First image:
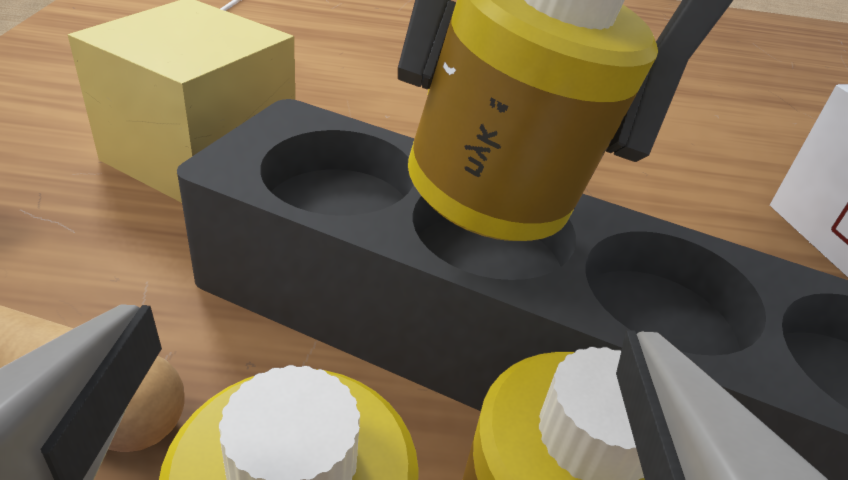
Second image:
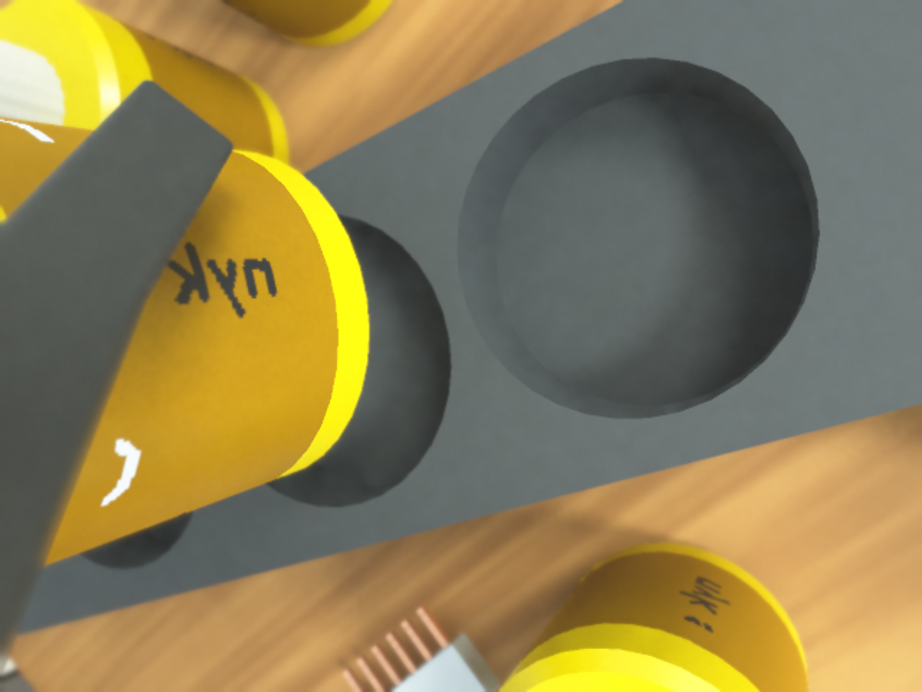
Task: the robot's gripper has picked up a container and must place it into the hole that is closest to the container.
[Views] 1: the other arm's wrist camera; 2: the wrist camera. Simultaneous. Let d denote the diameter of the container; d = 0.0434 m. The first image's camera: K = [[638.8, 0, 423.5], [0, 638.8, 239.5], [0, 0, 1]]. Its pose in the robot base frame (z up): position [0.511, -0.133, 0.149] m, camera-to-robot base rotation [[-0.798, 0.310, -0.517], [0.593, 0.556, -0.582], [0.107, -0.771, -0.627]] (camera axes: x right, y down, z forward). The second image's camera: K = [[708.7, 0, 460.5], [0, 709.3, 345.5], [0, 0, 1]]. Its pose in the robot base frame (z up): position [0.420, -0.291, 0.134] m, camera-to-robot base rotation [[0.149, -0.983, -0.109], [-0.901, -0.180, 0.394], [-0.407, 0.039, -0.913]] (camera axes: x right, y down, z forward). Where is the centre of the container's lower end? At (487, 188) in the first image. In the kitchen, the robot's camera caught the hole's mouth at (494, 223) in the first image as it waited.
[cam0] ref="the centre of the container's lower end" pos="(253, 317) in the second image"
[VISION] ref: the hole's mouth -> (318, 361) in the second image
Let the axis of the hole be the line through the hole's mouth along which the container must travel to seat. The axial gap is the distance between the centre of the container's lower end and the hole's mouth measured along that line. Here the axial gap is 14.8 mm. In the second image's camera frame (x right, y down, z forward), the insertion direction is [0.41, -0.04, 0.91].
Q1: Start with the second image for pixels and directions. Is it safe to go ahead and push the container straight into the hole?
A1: Not yet. Swing the container's back end 4° up in the image and 8° toward the camera, pivoting on its leading end. Shift the container 7 mm down in the image. Then push it straight in.
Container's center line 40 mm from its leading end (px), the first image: (547, 45)
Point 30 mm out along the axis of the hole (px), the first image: (515, 128)
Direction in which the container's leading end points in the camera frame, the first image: [-0.26, 0.73, 0.63]
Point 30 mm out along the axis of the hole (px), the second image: (167, 376)
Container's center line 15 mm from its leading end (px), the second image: (156, 328)
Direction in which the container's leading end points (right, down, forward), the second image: [0.53, -0.12, 0.84]
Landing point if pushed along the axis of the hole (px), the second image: (317, 317)
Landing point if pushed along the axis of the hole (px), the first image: (478, 233)
